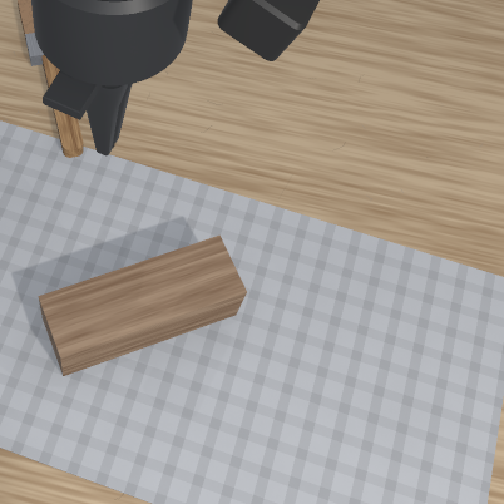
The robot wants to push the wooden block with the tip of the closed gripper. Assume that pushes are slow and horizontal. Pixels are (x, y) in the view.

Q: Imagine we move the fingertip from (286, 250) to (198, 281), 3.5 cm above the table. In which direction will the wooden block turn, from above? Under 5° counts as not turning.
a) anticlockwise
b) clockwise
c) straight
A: c

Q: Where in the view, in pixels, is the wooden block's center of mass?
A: (141, 306)
